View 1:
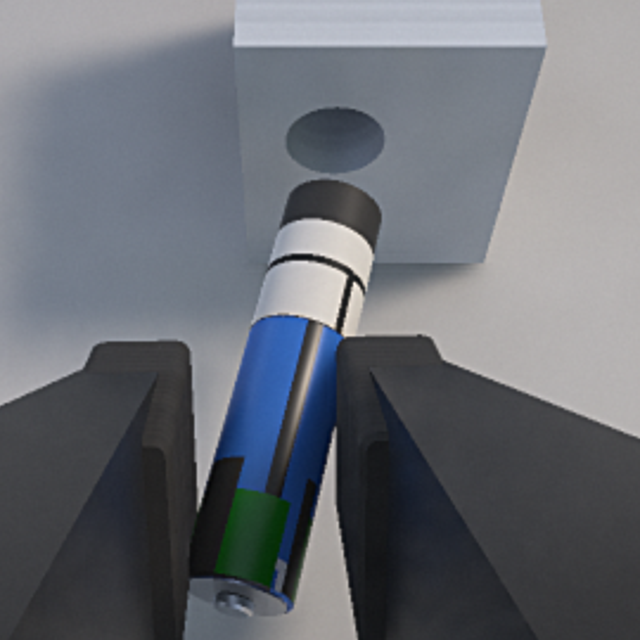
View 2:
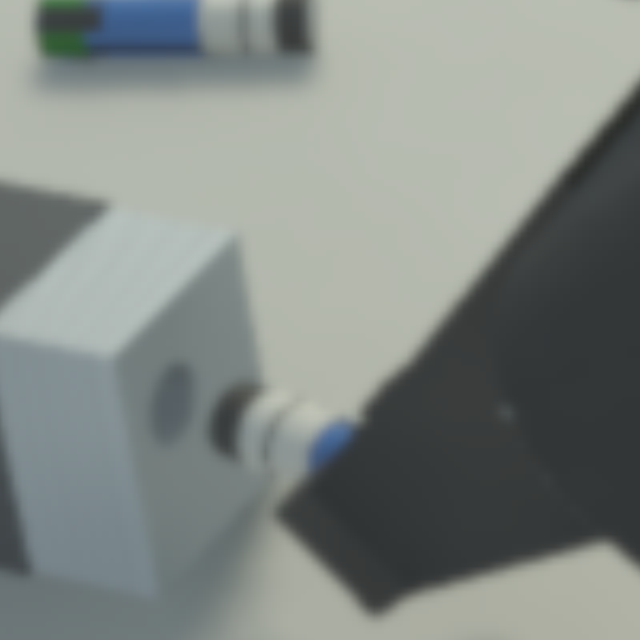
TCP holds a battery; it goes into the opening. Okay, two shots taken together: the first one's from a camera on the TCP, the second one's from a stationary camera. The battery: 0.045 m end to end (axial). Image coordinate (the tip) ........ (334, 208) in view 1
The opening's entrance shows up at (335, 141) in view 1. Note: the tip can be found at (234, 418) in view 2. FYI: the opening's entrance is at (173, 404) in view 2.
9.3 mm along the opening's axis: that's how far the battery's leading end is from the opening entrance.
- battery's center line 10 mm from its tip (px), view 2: (291, 439)
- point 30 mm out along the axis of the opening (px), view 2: (373, 446)
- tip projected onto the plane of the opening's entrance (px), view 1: (333, 141)
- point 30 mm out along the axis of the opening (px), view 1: (339, 377)
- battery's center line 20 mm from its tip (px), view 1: (294, 366)
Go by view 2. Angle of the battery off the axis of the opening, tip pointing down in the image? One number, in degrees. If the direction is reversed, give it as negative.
-7
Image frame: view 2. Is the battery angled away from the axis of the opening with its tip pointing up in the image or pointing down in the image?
up
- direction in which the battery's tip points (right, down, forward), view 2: [-0.83, -0.28, 0.48]
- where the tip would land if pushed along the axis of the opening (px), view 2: (172, 405)
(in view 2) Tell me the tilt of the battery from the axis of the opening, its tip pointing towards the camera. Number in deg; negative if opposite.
-10
